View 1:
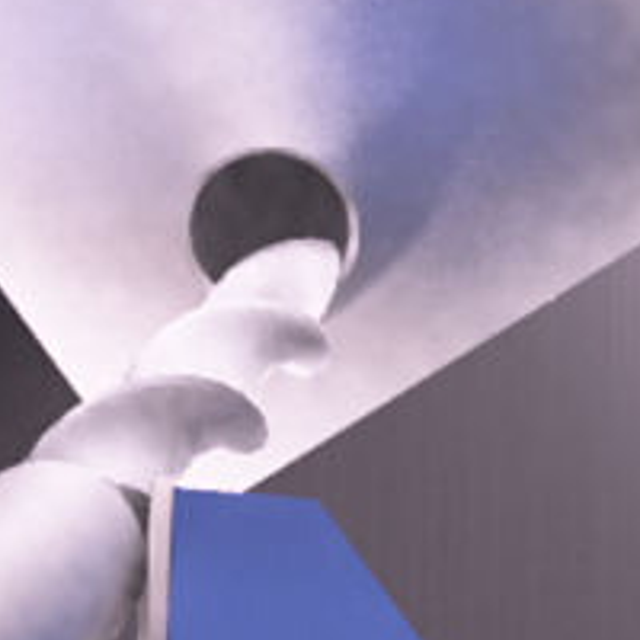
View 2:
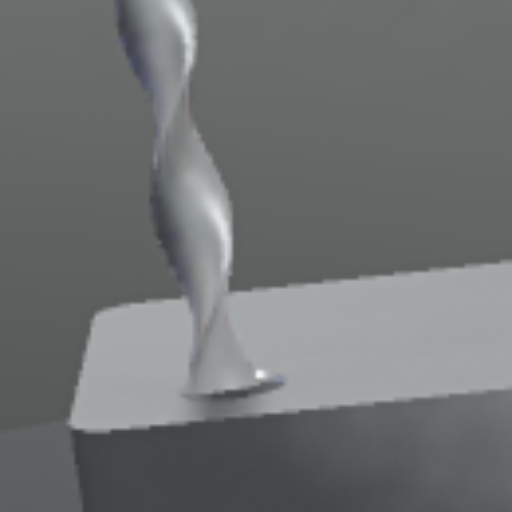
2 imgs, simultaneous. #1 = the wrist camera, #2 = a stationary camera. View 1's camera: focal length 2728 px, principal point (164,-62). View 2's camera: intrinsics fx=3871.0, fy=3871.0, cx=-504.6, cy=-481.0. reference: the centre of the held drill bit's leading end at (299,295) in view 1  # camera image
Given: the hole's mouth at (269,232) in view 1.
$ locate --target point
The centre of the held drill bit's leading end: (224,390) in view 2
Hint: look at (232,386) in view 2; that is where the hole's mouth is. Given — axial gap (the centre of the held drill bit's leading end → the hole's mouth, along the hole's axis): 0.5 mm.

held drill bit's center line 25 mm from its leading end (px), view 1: (195,405)
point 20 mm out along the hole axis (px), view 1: (255,378)
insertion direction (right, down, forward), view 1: [0.07, -0.20, 0.98]
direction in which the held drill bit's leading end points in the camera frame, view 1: [0.22, -0.05, 0.97]
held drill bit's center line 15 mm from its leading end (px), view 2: (189,202)
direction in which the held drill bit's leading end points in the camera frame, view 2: [0.14, 0.96, -0.23]
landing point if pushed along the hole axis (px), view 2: (225,396)
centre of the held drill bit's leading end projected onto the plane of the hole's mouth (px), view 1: (299,292)

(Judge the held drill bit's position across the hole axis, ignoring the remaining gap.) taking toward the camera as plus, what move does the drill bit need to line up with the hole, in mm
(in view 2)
-3.4 mm

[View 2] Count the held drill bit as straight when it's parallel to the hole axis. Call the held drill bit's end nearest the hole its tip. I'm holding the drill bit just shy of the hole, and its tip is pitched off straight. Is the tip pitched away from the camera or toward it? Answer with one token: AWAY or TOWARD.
TOWARD

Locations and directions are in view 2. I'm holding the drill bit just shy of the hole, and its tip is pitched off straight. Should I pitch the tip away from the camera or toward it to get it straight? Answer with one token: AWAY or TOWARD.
AWAY

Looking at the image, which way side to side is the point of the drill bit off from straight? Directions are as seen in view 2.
Right

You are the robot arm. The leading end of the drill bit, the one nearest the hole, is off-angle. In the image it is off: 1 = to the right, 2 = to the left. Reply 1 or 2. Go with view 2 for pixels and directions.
1

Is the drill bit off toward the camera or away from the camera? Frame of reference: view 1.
away from the camera

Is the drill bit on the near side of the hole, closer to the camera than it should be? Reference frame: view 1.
No
